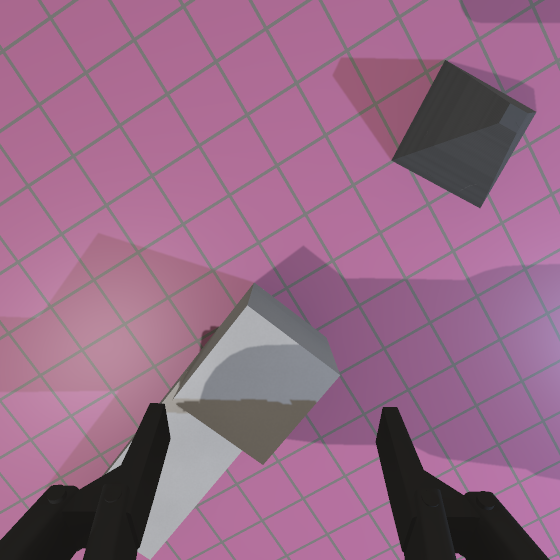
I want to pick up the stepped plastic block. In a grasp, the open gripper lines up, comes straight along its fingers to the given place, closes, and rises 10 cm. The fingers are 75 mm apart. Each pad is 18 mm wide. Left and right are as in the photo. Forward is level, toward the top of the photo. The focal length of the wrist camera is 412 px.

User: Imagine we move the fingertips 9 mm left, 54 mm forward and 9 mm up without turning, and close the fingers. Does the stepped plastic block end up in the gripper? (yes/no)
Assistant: no
